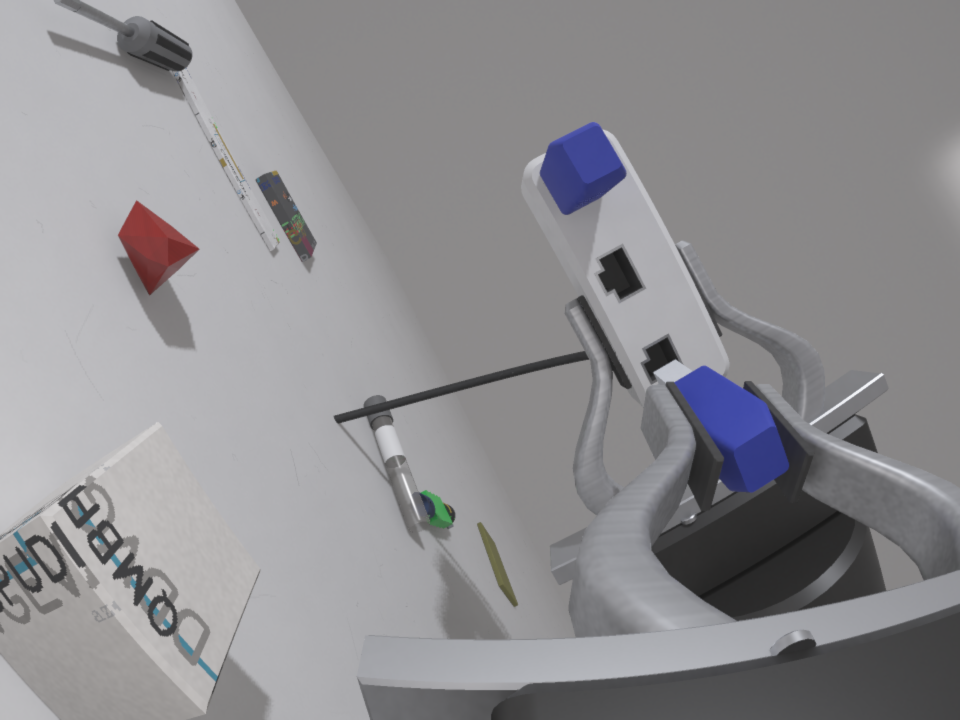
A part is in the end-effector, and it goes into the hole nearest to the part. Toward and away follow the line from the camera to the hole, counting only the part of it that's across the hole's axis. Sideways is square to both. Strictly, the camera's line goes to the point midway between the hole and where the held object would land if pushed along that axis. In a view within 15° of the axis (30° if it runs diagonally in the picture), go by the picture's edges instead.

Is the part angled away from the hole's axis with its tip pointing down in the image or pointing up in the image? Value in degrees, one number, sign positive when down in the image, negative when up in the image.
-3
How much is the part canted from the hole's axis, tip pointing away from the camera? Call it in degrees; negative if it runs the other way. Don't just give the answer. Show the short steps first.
If it were straight, the part would be seen about 21° from end-on
It's seen about 25° from end-on
Its rear end leans 25 - 21 = 4° away from the camera, so its tip points toward the camera
So: -4
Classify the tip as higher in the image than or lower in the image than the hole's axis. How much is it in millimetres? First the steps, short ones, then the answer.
Tip at (673, 385), hole at (665, 362)
Gap along the axis ≈ 11.4 mm
Pushed straight in, it lands at (660, 377)
Its miss has a component of 15.0 px down in the image
Scale that way ≈ 3.65 px/mm
Offset = 15.0 / 3.65 = 4.1 mm
So: lower, 4.1 mm
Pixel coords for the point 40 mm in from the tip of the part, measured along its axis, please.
(740, 440)
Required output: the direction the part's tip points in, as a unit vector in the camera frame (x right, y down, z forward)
[0.01, -0.22, 0.98]
